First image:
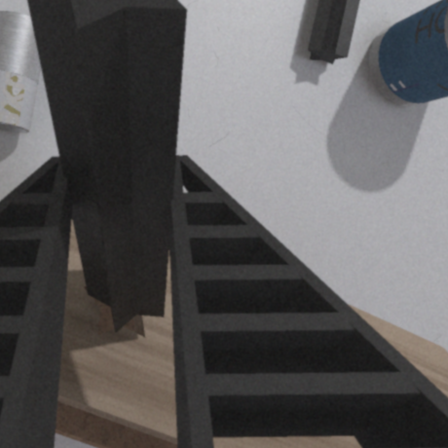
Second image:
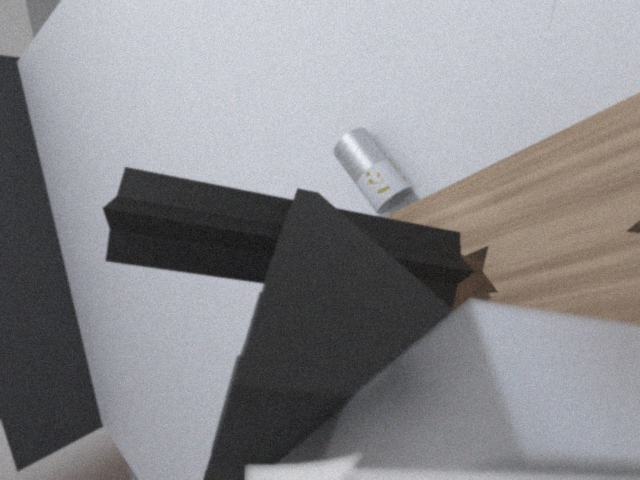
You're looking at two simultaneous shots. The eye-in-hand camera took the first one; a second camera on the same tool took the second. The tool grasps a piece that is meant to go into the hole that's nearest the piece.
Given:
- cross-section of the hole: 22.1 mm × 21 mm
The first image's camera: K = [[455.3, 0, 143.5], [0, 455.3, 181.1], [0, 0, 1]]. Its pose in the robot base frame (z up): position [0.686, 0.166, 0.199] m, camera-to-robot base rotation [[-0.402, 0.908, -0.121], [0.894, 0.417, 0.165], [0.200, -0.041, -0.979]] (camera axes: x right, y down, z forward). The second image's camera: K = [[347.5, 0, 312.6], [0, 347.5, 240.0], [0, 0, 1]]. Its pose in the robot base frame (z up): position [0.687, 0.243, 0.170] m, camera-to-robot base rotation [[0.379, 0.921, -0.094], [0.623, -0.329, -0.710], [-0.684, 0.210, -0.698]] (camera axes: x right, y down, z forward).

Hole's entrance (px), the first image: (121,302)
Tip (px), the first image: (129,294)
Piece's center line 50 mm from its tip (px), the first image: (122,168)
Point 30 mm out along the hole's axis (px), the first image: (166,260)
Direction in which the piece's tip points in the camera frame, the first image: [0.00, 0.65, 0.76]
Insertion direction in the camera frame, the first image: [-0.38, 0.52, 0.76]
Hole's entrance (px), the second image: (461,276)
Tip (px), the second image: (448,270)
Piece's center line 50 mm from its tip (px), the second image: (271,240)
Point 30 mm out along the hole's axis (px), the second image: (393,244)
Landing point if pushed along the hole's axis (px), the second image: (461,276)
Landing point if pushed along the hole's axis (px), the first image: (121,302)

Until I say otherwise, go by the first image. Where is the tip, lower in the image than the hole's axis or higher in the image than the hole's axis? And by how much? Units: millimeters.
Higher, 0.1 mm

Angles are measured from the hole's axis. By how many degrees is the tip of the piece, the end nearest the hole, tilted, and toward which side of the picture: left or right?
22.6° to the right

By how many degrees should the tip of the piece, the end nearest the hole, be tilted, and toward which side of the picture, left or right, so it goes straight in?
22.6° to the left

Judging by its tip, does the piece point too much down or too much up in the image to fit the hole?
down

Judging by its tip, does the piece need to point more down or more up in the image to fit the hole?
up

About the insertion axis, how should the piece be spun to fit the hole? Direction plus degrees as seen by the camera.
CW 13.8°

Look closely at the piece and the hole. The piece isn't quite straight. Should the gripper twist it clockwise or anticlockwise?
clockwise

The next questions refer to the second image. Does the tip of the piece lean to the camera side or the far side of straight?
It leans to the camera side, by 19.0°.

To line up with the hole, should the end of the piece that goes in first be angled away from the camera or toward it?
away
